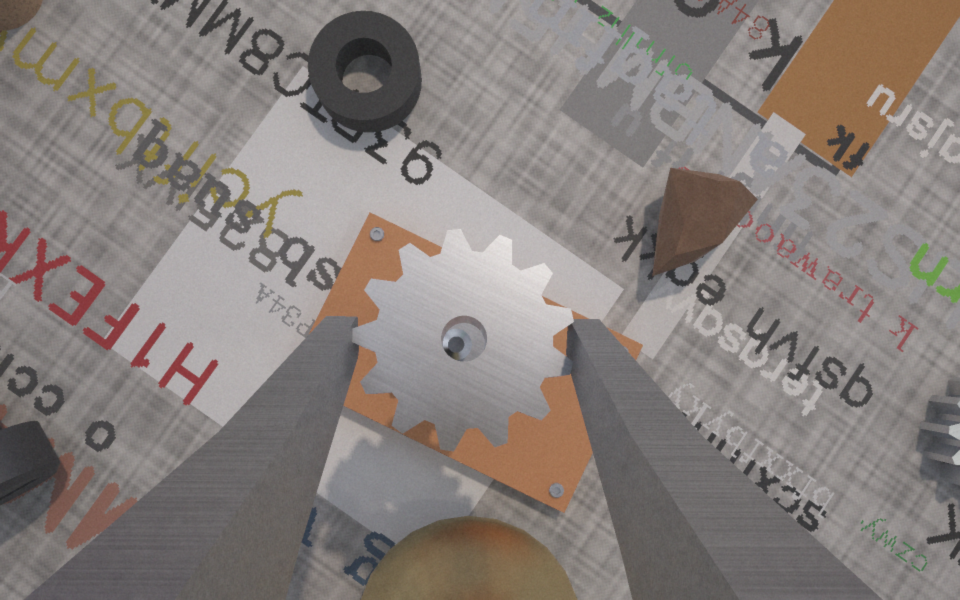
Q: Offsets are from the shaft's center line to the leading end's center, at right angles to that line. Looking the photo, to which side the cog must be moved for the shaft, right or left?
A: Left
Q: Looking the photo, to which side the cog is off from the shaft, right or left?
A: Right
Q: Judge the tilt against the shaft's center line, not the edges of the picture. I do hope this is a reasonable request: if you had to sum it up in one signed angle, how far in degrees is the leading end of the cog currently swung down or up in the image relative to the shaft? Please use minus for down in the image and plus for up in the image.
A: -4°
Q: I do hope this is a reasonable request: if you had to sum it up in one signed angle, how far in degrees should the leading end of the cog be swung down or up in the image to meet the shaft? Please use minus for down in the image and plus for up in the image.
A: +4°
